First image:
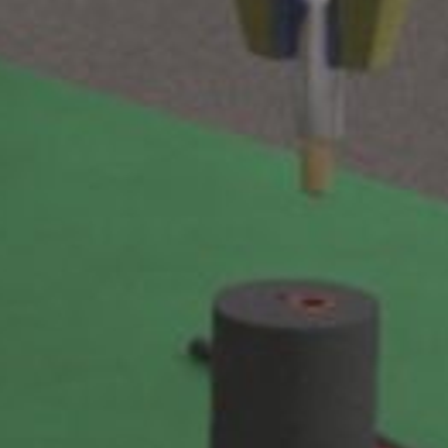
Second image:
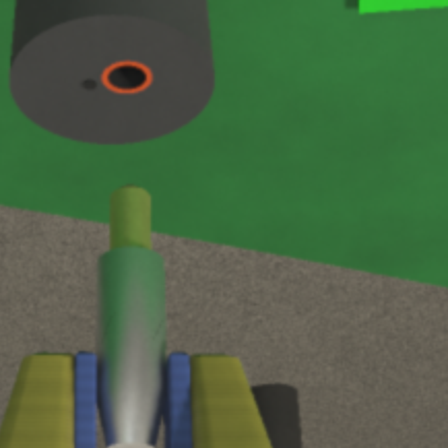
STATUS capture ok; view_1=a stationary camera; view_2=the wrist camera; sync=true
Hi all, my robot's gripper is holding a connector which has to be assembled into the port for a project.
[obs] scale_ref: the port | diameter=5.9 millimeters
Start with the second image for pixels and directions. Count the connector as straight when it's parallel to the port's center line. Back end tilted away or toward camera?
toward
